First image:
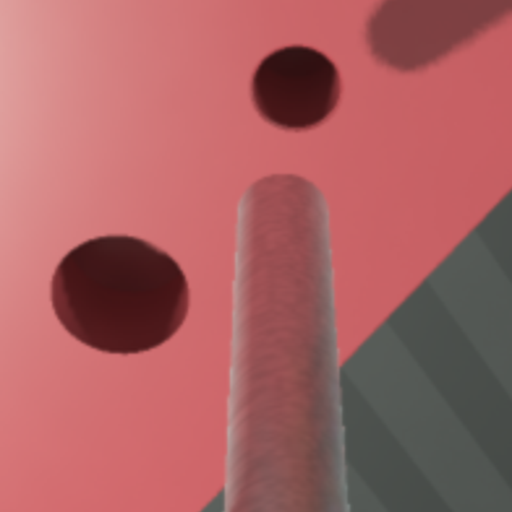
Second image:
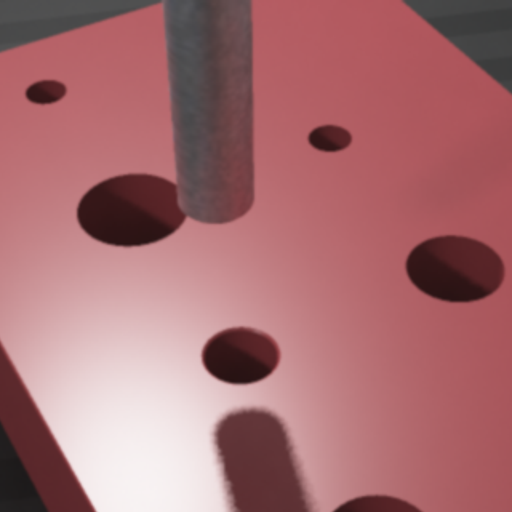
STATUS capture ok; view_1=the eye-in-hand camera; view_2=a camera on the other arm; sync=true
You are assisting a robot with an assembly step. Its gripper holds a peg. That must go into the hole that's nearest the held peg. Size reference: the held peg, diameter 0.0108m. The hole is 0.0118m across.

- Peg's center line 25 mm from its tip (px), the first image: (284, 322)
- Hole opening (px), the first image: (296, 88)
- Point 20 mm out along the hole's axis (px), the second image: (238, 259)
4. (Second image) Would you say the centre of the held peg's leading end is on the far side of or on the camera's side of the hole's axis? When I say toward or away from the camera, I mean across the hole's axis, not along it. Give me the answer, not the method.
Far side
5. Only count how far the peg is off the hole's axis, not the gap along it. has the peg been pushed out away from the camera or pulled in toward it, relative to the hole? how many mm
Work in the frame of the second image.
pushed out away from the camera, 3.5 mm
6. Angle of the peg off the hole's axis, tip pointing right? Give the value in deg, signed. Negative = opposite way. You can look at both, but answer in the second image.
0.0
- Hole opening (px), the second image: (240, 355)
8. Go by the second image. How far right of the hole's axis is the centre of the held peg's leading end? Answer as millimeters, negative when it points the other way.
-2.9
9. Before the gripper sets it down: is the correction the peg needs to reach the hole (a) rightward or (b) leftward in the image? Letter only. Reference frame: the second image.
a
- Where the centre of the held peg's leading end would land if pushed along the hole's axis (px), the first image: (281, 116)
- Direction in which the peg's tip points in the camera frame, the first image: [0.01, -0.51, 0.86]
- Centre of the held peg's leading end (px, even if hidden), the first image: (282, 211)
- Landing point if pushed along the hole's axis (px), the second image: (222, 339)
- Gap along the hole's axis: 27.7 mm
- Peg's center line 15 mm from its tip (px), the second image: (212, 110)
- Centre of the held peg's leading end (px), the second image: (216, 202)
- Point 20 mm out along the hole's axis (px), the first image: (298, 152)
